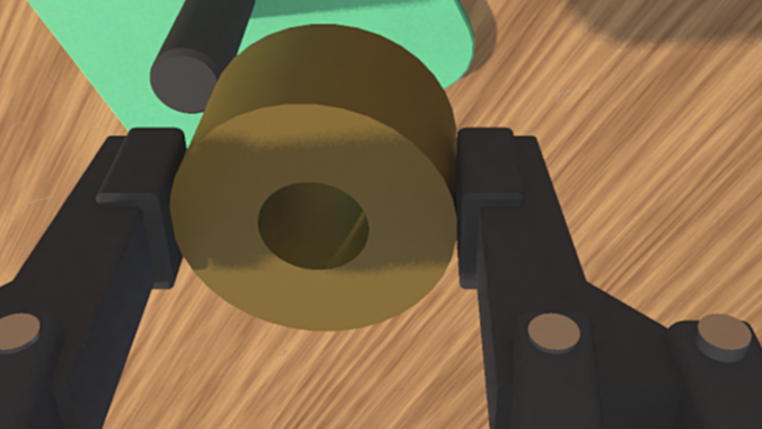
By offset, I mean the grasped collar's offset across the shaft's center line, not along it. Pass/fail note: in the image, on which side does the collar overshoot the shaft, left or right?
Right
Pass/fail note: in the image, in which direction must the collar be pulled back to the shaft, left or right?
Left
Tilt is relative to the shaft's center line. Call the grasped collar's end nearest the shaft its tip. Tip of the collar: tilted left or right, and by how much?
Right by 2°
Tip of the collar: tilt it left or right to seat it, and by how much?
Left by 2°
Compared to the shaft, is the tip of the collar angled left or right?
Right.
